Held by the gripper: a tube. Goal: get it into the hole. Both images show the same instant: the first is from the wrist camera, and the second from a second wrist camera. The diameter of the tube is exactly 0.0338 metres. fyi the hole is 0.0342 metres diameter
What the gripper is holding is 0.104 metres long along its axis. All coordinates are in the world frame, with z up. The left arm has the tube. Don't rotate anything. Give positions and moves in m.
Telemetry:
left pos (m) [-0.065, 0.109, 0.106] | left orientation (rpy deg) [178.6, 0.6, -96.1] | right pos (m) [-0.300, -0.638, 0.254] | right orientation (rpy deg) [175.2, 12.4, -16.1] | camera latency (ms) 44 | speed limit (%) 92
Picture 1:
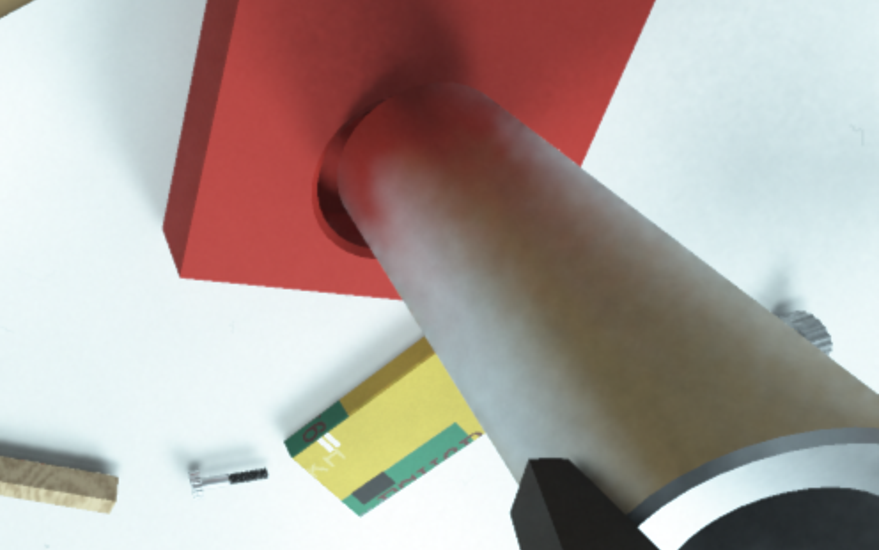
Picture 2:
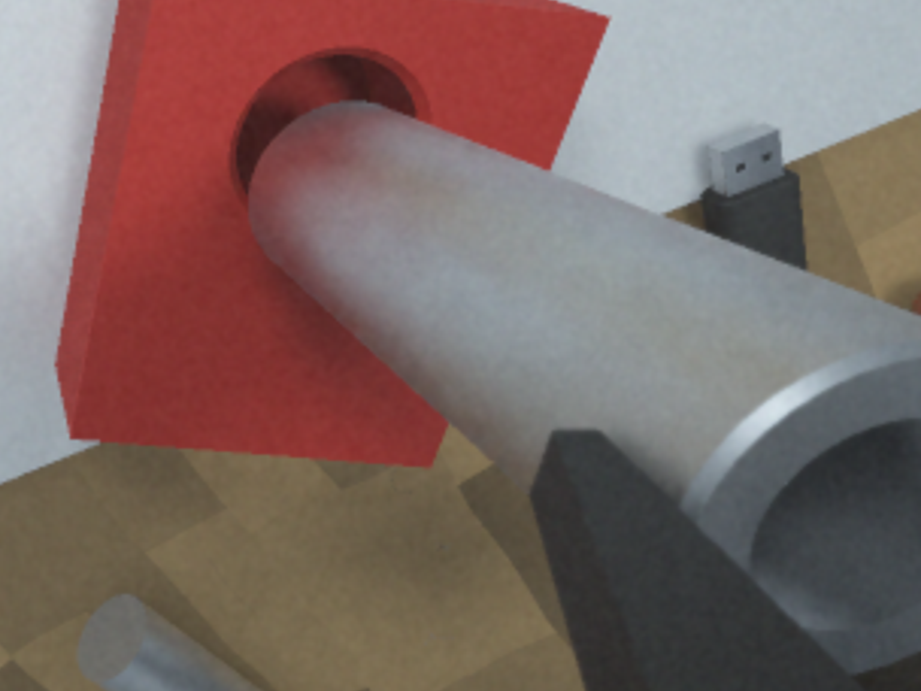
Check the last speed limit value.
92%
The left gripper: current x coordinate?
-0.065
